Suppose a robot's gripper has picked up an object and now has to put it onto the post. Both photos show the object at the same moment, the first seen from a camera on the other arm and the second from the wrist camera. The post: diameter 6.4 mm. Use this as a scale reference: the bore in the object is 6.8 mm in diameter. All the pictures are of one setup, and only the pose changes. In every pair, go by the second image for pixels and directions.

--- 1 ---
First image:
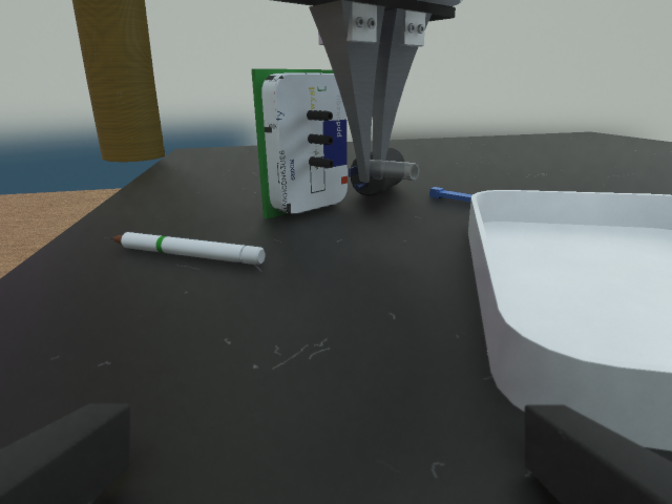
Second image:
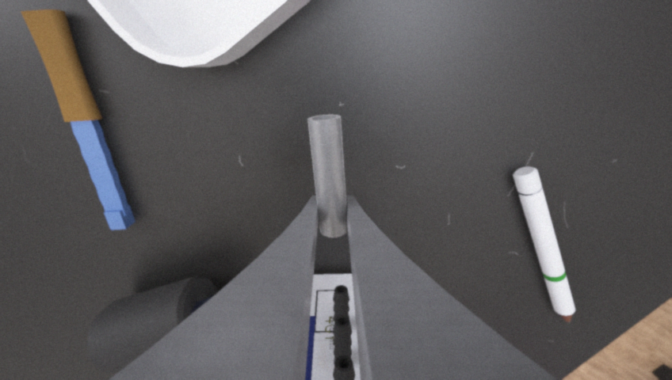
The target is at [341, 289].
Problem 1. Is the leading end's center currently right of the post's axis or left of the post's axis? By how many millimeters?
2.1 mm left

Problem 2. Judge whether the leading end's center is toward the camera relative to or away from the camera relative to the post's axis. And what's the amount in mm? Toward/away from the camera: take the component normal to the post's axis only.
0.8 mm toward

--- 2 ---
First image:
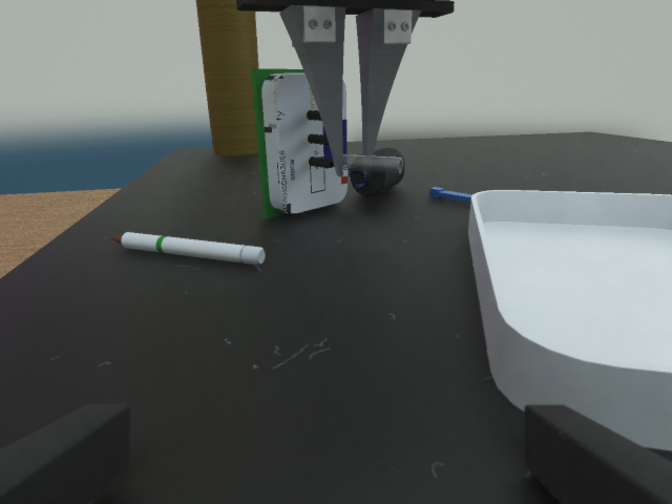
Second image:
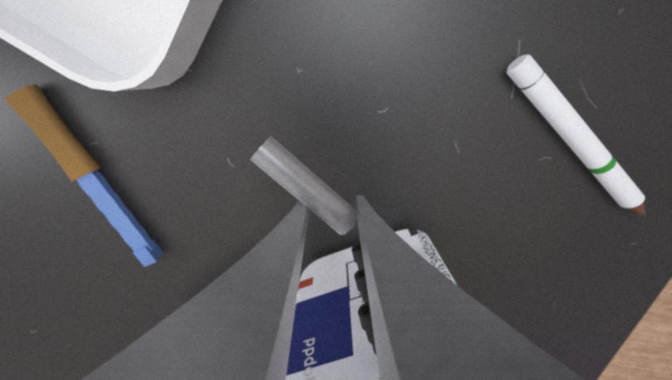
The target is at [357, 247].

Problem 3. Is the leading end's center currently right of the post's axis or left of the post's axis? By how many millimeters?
0.6 mm right

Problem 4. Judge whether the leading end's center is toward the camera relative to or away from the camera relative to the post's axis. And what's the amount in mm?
2.7 mm toward

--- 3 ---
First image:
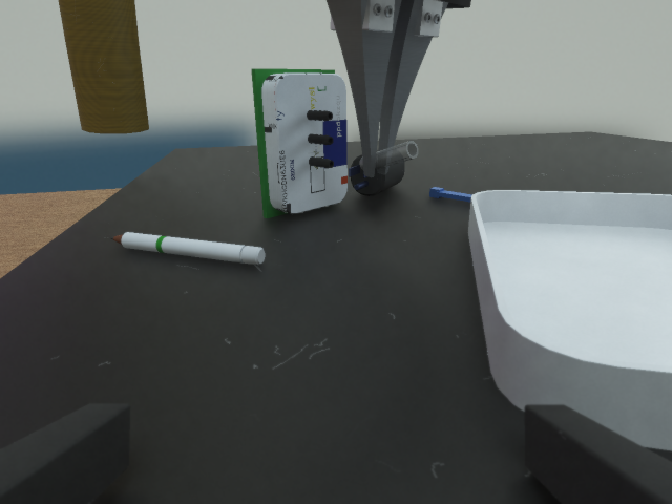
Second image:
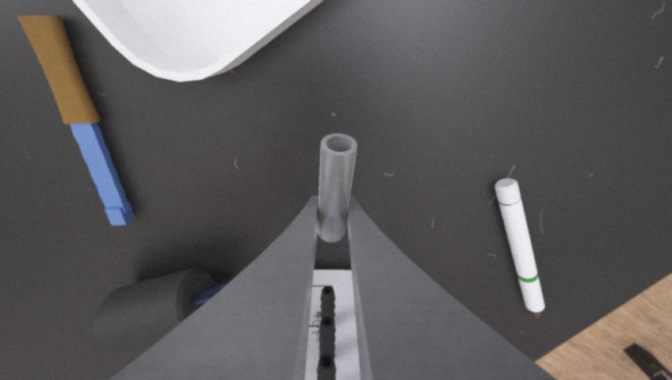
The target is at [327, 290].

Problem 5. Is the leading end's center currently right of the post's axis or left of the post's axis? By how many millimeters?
0.9 mm right

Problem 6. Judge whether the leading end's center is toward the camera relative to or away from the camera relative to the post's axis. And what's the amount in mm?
3.2 mm toward

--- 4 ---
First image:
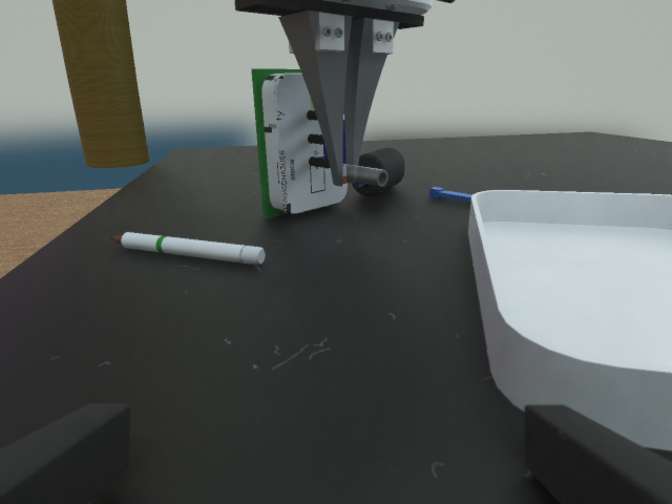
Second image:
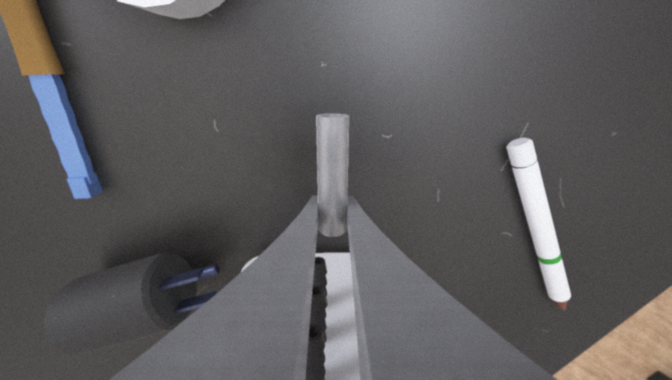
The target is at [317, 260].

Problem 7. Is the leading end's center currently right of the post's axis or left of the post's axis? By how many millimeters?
5.1 mm right

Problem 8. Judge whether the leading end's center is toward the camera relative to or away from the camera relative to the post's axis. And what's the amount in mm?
2.0 mm away
